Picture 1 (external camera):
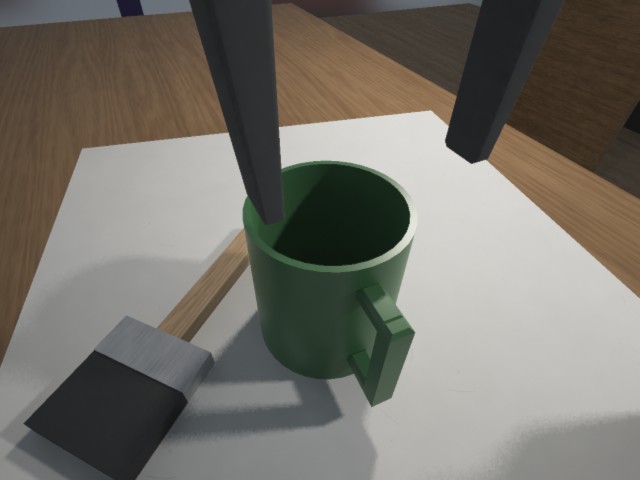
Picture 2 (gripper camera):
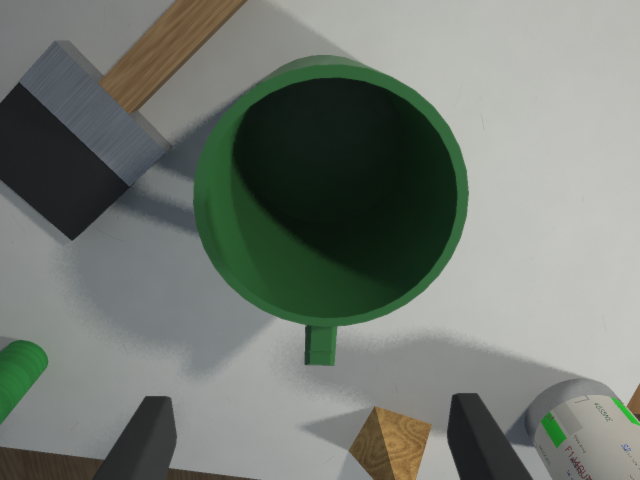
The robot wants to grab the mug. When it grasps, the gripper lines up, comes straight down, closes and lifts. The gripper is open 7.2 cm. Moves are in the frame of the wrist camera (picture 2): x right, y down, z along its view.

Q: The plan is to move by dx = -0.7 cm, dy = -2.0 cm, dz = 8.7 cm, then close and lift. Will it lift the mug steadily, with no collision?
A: Yes.
